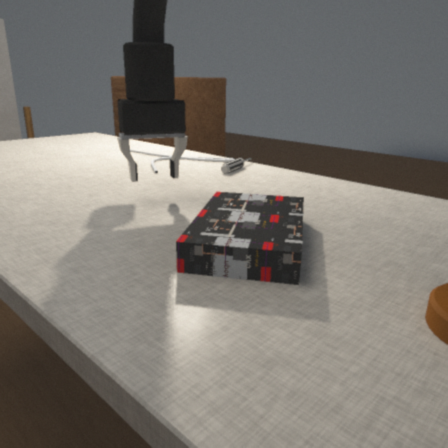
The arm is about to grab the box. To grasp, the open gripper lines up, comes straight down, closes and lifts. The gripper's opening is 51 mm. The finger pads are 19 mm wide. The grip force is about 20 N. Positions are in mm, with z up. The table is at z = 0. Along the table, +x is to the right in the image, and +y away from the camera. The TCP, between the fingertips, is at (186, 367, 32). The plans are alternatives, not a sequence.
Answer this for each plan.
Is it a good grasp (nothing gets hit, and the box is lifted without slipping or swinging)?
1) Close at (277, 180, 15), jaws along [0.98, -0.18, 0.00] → No
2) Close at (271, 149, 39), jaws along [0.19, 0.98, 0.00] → No
